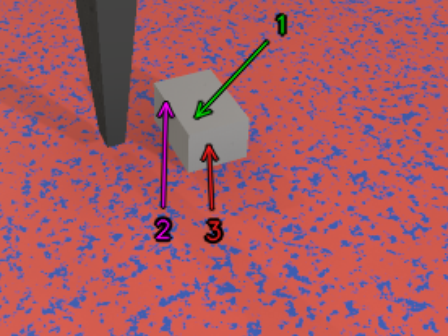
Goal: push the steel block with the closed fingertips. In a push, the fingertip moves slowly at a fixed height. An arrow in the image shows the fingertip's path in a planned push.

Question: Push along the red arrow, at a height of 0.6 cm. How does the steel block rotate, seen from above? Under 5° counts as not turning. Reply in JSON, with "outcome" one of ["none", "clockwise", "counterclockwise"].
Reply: {"outcome": "none"}
